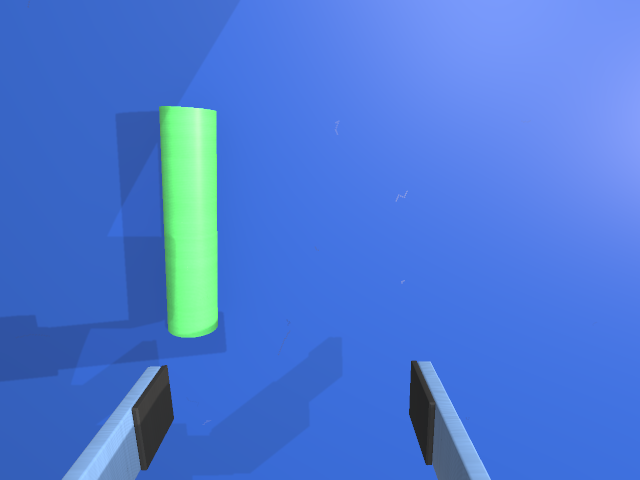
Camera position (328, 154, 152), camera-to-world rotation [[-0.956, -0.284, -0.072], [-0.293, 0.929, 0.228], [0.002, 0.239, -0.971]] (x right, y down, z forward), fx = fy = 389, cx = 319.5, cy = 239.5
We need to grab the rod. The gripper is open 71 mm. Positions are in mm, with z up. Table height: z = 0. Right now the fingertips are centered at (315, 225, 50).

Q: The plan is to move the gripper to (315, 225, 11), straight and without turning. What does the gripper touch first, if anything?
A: The rod
